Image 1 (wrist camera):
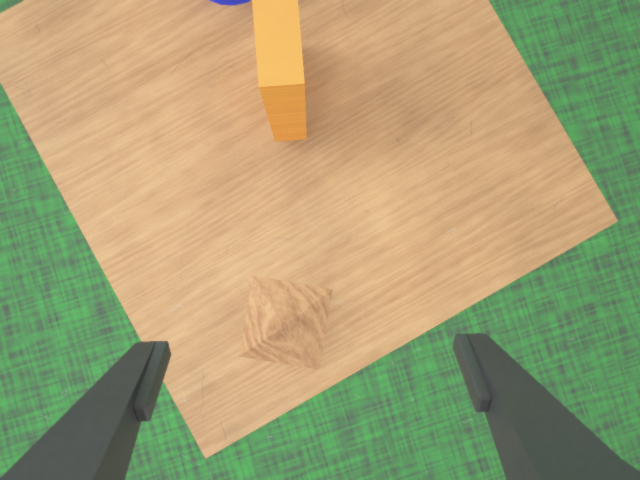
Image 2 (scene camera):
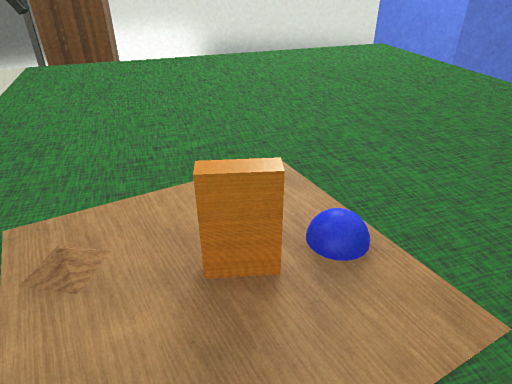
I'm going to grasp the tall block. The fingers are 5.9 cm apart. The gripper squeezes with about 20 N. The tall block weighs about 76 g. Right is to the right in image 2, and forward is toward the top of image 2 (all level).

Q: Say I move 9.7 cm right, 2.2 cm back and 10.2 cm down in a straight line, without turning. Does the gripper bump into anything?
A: Yes.
